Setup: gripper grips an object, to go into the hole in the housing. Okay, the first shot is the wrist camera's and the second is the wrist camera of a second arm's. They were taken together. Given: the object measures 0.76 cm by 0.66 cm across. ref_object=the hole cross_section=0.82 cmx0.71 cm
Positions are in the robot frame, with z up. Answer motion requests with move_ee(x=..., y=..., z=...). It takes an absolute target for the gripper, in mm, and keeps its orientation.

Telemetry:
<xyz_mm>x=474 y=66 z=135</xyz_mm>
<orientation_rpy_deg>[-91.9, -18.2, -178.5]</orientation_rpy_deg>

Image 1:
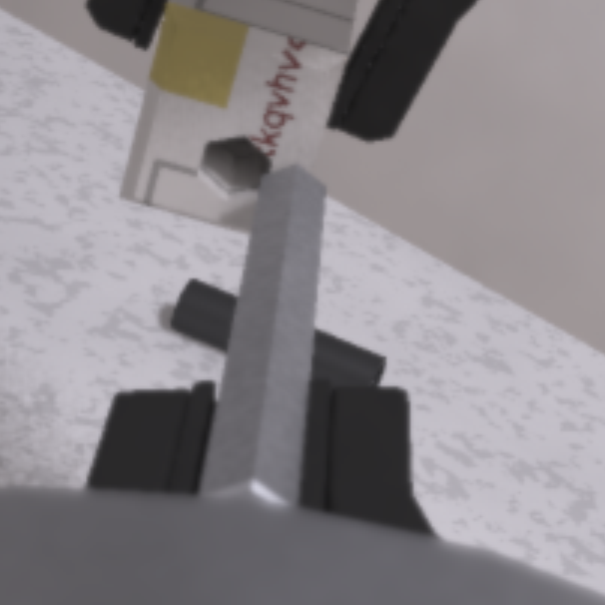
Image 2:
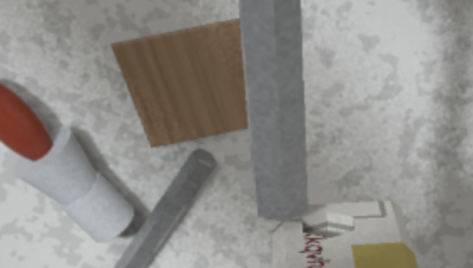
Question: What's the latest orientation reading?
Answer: [-91.9, -18.2, -178.5]
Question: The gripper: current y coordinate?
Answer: 66
